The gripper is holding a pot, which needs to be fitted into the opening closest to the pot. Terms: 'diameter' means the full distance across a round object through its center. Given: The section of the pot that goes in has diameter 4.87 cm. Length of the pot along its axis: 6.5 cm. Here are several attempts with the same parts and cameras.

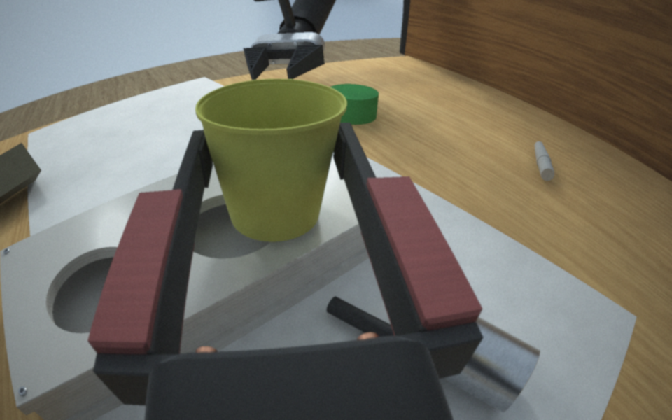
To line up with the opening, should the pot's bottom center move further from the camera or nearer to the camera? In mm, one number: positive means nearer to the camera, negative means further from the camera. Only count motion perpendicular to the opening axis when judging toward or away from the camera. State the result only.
0.7
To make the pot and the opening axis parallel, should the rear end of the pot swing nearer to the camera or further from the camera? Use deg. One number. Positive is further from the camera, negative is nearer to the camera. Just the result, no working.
0
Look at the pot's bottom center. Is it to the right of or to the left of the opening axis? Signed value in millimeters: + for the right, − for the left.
25.1
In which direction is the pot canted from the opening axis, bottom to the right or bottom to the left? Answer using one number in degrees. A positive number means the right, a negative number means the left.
-1
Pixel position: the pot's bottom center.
(274, 212)
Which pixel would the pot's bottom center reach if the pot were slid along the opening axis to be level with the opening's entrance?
(275, 216)

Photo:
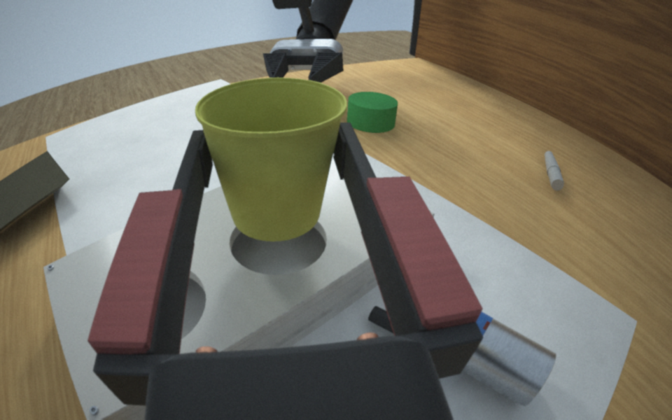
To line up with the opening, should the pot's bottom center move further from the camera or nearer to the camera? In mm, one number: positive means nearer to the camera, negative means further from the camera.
0.0
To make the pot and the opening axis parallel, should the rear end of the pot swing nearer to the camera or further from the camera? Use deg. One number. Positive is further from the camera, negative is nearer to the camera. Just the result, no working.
0
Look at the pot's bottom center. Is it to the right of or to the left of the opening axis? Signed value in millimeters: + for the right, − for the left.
0.0
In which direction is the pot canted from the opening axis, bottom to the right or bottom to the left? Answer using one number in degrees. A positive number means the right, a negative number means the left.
0
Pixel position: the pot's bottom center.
(276, 211)
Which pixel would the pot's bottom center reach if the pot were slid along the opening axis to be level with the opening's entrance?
(277, 238)

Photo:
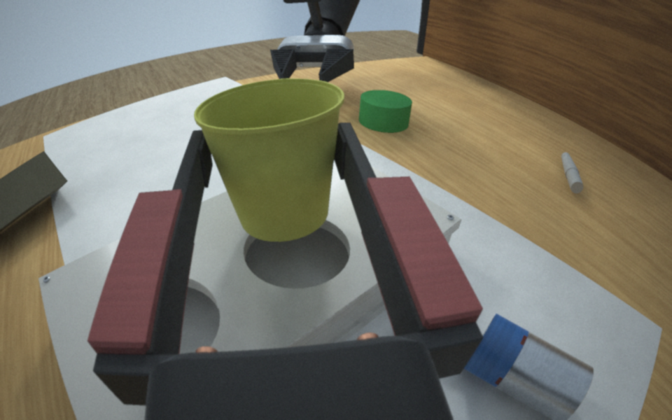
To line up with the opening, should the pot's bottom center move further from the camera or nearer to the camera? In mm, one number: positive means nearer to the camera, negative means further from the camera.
15.7
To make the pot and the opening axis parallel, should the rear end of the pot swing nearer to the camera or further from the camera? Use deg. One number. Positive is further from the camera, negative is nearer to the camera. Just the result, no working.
-3
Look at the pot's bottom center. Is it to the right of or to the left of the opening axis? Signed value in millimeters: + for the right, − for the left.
-6.1
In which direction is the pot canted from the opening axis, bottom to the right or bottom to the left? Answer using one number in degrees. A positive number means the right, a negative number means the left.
5
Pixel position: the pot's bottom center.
(284, 212)
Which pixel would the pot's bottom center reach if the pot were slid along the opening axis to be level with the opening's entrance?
(284, 228)

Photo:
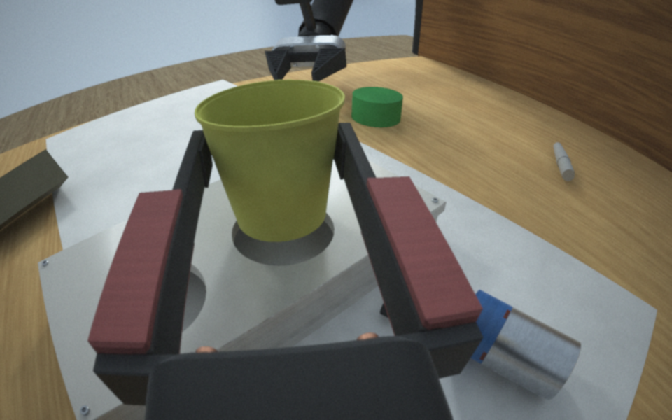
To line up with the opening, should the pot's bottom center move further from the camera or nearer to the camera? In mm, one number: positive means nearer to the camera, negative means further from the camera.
2.5
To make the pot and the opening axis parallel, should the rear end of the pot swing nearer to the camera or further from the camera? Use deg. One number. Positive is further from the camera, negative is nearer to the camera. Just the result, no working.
-2
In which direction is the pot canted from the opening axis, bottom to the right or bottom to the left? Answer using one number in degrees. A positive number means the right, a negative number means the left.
2
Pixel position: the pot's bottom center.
(281, 213)
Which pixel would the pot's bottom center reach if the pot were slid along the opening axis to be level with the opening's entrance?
(282, 226)

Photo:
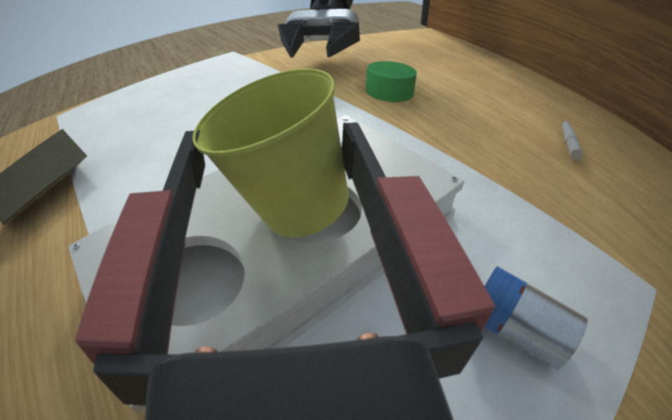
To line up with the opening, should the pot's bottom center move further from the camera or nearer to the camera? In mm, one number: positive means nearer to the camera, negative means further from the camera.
-5.9
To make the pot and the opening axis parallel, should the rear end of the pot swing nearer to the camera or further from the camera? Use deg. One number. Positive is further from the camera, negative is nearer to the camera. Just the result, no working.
1
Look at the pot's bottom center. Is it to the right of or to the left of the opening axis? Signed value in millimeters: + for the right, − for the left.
-3.5
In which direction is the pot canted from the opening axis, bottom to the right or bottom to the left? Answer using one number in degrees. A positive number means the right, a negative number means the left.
18
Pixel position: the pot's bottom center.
(306, 203)
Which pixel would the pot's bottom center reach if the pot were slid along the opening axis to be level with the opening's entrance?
(306, 213)

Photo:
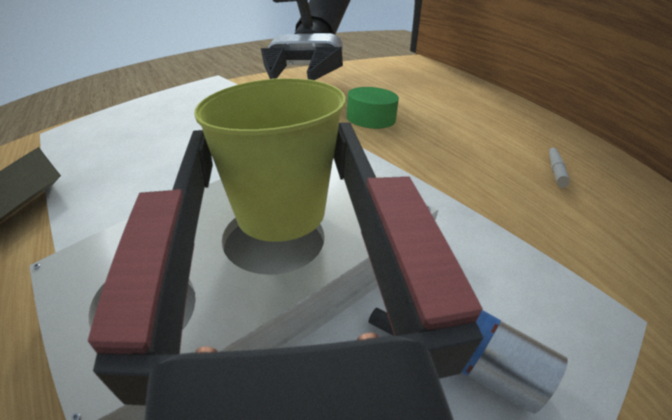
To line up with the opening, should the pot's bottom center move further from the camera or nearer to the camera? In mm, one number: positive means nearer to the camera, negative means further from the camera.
6.6
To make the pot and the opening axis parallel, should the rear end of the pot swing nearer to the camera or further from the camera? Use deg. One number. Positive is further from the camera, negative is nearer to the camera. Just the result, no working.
-2
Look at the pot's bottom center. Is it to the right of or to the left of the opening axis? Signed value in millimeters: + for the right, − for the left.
5.2
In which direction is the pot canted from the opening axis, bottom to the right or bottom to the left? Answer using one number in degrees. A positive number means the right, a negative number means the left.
3
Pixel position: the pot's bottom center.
(280, 212)
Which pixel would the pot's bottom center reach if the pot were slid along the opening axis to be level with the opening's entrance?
(281, 227)

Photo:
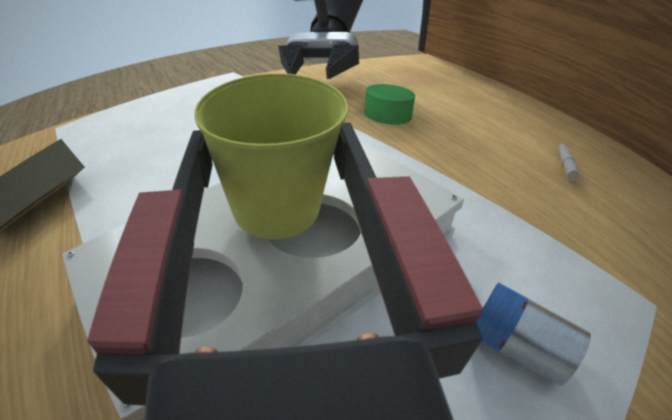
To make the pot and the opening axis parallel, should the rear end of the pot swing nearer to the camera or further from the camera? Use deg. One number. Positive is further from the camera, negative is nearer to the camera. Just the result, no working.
6
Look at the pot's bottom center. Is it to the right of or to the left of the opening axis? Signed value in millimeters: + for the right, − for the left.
-20.5
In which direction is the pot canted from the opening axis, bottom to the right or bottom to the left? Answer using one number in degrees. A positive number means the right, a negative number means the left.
0
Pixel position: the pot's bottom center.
(275, 206)
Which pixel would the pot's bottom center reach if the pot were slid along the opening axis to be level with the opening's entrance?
(276, 220)
